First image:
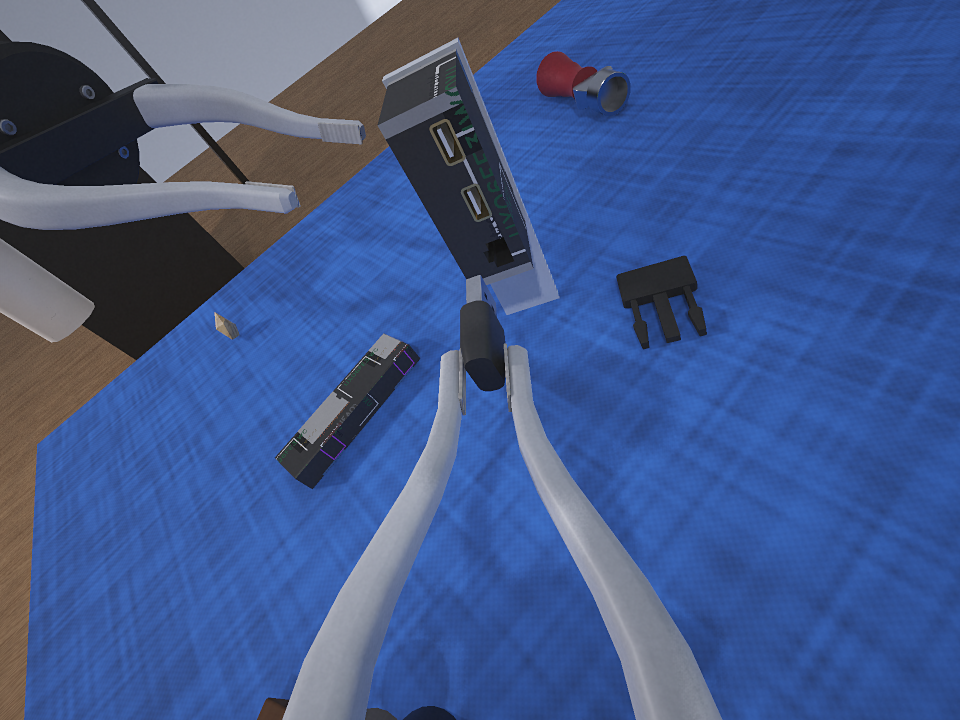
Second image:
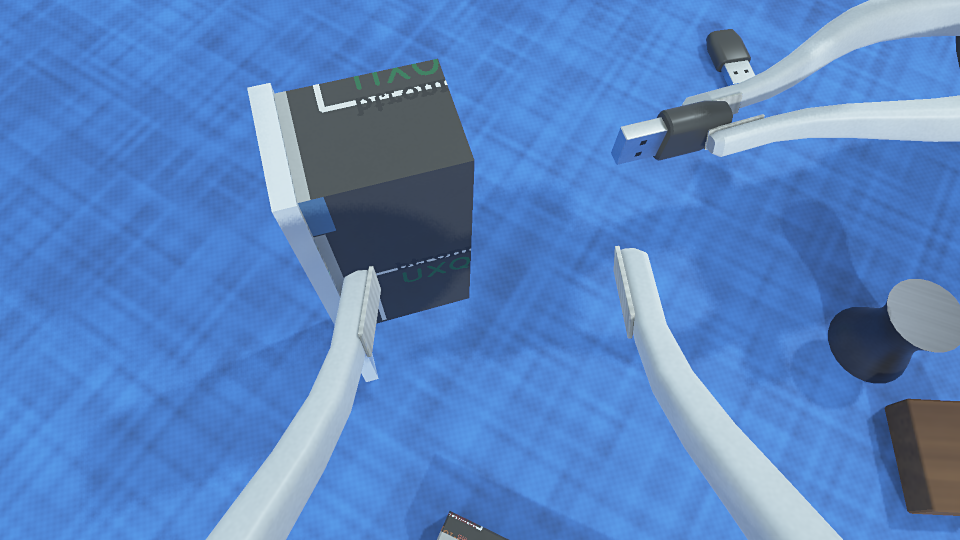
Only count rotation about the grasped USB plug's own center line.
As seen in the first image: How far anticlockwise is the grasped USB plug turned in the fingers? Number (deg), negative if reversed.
17
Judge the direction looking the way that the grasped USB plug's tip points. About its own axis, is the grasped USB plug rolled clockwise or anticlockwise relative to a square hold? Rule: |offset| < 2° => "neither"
Anticlockwise
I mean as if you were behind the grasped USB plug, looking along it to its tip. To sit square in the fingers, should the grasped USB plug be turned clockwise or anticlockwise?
Clockwise
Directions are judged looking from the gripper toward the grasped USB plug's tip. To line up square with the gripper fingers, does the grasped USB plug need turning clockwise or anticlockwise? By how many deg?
Clockwise, 17°
